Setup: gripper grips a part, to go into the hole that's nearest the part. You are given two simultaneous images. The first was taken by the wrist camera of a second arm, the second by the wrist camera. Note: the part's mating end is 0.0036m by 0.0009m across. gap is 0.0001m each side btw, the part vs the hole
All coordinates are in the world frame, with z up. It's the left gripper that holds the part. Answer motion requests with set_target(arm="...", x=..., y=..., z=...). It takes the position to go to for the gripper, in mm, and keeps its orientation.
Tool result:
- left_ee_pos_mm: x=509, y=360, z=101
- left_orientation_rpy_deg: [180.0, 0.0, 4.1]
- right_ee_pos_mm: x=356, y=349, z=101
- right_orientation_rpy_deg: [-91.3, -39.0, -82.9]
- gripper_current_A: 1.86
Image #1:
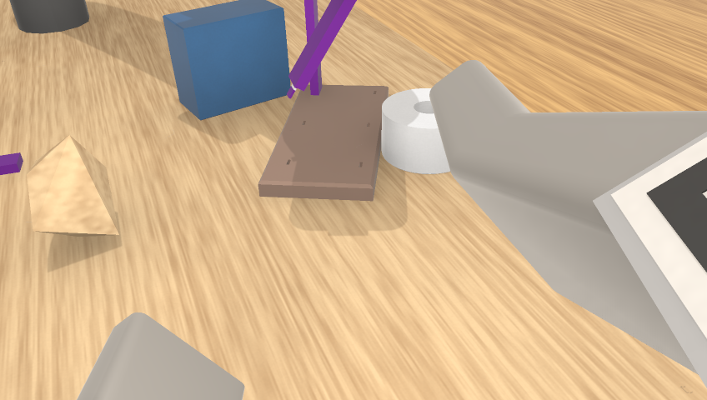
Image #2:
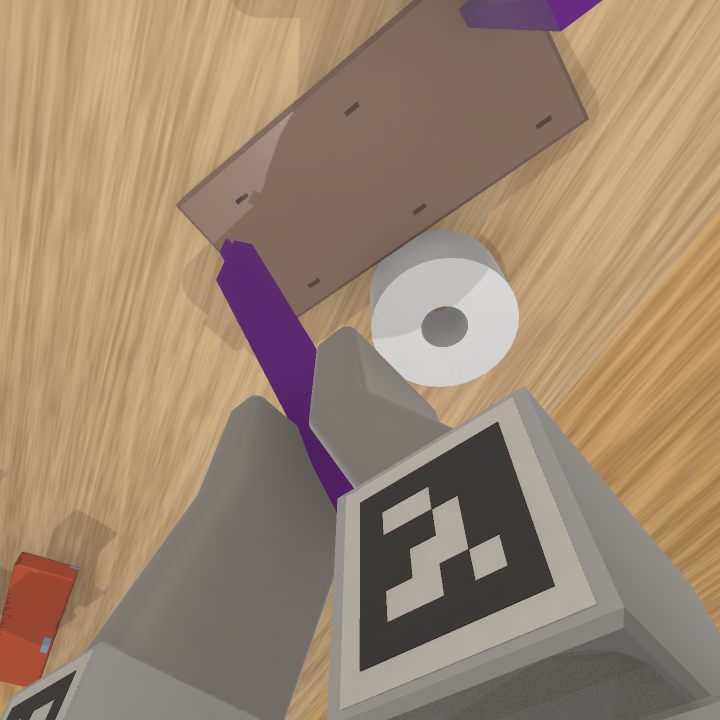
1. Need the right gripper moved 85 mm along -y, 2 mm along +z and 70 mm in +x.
set_target(arm="right", x=426, y=264, z=103)
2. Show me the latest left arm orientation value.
[180.0, 0.0, 4.1]
